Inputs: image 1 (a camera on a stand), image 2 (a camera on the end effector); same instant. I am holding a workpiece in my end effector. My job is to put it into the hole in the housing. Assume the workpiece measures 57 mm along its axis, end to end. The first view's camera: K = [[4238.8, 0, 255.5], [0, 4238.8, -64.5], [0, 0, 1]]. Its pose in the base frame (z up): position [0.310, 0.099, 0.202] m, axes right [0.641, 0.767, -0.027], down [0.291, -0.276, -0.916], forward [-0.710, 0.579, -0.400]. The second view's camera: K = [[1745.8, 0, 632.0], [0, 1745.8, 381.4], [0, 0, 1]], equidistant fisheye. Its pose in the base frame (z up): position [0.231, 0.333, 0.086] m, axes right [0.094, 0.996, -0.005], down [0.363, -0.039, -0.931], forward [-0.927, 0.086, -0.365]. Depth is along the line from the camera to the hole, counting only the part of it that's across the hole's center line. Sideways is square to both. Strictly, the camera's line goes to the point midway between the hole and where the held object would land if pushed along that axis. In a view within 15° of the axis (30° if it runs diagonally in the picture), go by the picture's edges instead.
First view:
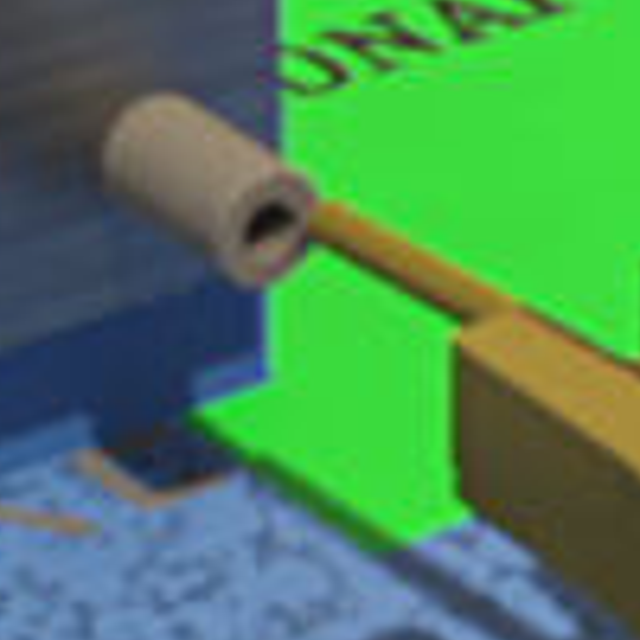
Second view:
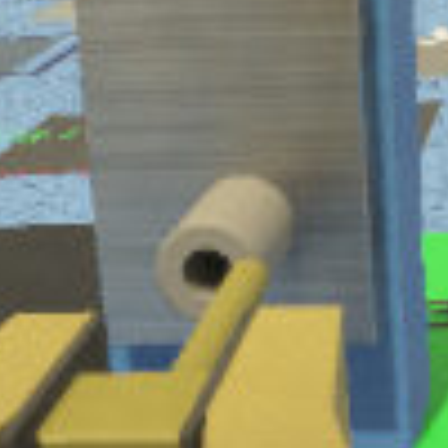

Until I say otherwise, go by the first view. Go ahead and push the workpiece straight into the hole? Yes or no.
No. Swing the workpiece's tail end 3° toward the bottom of the picture, pivoting on its leading end. Shift the workpiece 3.1 mm toward the bottom of the picture and 3.6 mm to the near side. Then slide it straight in.
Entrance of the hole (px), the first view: (270,230)
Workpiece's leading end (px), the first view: (324,222)
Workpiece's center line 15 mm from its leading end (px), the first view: (433,283)
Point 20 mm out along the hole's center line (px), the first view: (407,320)
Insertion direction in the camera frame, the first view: [-0.56, -0.32, 0.76]
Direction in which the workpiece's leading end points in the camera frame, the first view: [-0.60, -0.29, 0.75]
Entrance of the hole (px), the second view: (207,274)
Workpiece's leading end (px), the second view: (249,279)
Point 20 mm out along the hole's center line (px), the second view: (158,340)
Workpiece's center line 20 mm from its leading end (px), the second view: (213,343)
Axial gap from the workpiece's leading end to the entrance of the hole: 1.3 mm
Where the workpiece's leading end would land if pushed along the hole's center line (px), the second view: (251,275)
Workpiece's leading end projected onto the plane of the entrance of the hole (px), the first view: (315,216)
